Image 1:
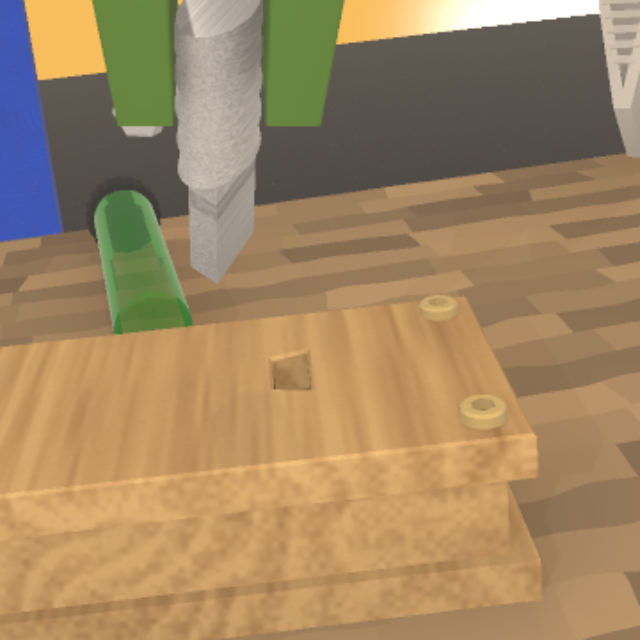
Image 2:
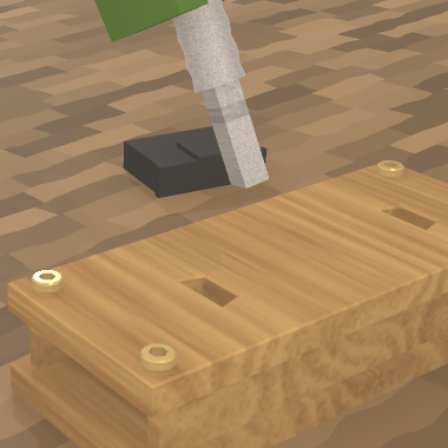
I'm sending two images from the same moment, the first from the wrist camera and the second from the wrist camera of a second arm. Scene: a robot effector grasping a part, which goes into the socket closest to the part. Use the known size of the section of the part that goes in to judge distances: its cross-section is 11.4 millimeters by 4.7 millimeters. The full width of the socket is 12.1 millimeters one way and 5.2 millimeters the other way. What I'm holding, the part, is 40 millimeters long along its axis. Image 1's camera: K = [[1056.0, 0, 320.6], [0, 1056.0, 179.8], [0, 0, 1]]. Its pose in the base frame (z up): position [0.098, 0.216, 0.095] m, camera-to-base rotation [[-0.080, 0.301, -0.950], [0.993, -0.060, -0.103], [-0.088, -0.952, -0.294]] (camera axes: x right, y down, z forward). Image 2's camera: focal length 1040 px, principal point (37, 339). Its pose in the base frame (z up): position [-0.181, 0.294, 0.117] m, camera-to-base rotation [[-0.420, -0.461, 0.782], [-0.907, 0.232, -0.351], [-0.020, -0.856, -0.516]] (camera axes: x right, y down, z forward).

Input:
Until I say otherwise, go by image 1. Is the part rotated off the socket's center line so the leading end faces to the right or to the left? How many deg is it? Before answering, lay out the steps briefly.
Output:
Leading end at (220, 253)
30 mm back along its center line: (219, 77)
If it were straight, that would be at (194, 39)
The difference has a component of 22.7 px to the right
At about 8.01 px/mm, that's 22.7 / 8.01 = 2.8 mm
Its top leans asin(2.8 / 30) = 5° that way, so its leading end points to the left
Answer: 5 degrees left

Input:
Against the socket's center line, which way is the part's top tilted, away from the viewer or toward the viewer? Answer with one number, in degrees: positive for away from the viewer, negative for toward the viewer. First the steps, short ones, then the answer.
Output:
If it were straight, the part would be seen about 70° from end-on
It's seen about 44° from end-on
Its top leans 70 - 44 = 26° toward the viewer, so its leading end points away from the viewer
Answer: -26

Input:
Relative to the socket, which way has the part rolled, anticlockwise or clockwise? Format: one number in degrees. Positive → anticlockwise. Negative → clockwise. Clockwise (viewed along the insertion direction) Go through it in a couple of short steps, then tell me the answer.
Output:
Across its leading end, its midline runs from (206, 248) to (235, 258)
Matched to the socket, that would run from (204, 253) to (236, 252)
So it's rolled about 27° clockwise
Answer: -27

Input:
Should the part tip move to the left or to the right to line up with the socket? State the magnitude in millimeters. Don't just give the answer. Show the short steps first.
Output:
Leading end at (220, 253), socket at (290, 370)
Gap along the axis ≈ 19.2 mm
Pushed straight in, it lands at (236, 377)
Its miss has a component of 55.0 px to the left
Scale that way ≈ 6.94 px/mm
Offset = 55.0 / 6.94 = 7.9 mm
Answer: 7.9 mm right

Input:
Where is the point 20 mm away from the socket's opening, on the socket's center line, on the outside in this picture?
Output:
(276, 241)

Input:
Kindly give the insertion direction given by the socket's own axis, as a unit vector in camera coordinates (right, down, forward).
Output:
[0.09, 0.95, 0.29]

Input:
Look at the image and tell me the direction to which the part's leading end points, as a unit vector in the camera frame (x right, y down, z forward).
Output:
[-0.06, 0.75, 0.66]

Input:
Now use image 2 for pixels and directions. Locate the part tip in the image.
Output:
(250, 182)

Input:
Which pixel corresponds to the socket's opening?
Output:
(210, 288)

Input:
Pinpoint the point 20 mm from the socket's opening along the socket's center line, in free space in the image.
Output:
(218, 188)

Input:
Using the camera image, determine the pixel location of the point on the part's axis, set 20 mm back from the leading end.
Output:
(217, 74)

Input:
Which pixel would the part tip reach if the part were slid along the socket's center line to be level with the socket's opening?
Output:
(242, 276)

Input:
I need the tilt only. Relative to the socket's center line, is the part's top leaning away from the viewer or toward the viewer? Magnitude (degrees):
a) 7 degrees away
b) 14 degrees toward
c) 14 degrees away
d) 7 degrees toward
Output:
c

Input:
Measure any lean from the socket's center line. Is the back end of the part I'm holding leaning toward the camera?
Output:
No.
